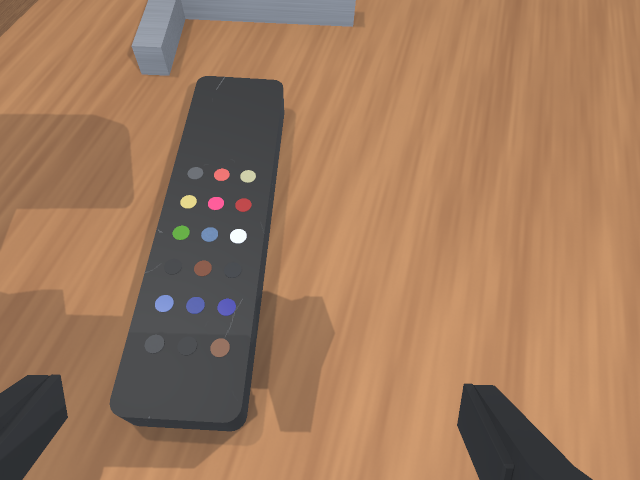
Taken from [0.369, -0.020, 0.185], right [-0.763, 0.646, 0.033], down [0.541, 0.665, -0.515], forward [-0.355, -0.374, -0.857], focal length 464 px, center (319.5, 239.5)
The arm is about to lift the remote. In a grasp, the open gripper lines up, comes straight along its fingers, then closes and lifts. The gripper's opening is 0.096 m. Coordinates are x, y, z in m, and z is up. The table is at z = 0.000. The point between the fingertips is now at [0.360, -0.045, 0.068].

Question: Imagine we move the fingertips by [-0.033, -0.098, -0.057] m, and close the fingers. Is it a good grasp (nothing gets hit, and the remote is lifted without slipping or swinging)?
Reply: Yes

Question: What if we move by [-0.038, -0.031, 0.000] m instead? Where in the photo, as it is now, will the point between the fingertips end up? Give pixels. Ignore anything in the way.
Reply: [303, 231]

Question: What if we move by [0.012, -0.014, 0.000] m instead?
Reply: [190, 387]

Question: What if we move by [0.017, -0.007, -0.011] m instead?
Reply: [198, 430]

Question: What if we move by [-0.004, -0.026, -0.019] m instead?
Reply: [225, 335]

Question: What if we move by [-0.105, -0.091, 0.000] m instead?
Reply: [340, 42]

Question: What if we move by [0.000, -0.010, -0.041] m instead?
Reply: [255, 403]

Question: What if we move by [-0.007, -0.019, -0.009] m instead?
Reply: [245, 338]

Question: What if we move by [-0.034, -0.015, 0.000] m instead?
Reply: [328, 278]
